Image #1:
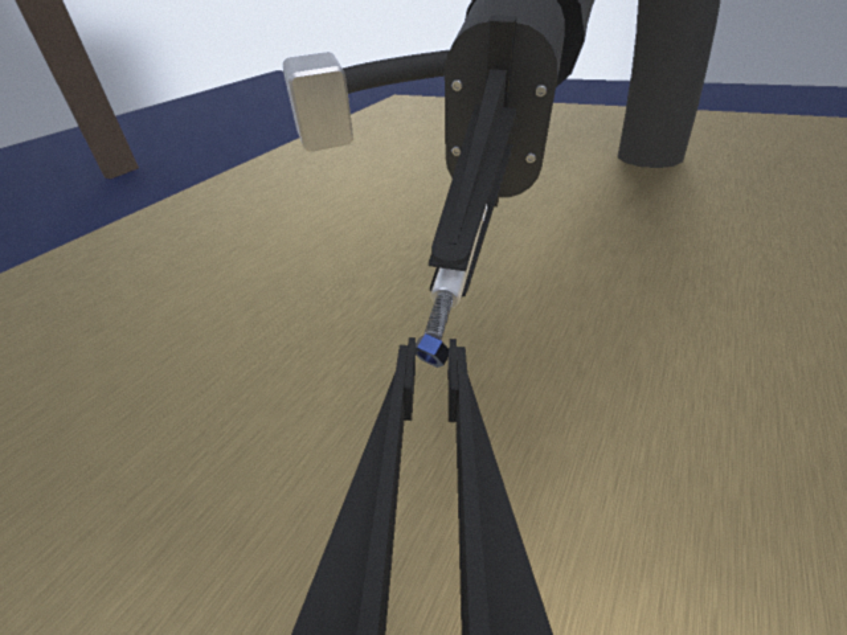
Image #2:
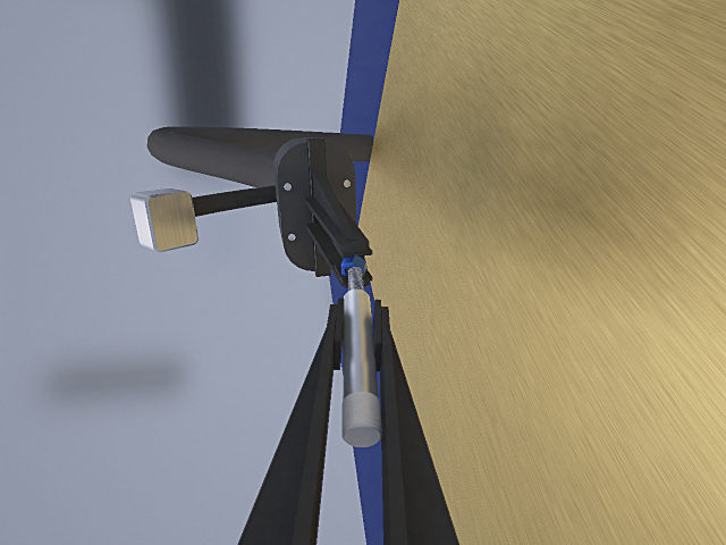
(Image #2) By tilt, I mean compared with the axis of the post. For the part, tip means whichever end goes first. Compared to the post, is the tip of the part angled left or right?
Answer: Left.
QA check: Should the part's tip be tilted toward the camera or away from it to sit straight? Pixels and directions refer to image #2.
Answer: The tip should be tilted 15° toward the camera.
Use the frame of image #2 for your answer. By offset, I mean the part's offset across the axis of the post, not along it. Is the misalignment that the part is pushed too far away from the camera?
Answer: Yes
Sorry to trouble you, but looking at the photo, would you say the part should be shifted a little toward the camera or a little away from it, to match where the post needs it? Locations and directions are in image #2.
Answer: toward
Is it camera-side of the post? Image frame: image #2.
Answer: No.
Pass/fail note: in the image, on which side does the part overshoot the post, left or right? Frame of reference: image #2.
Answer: Left
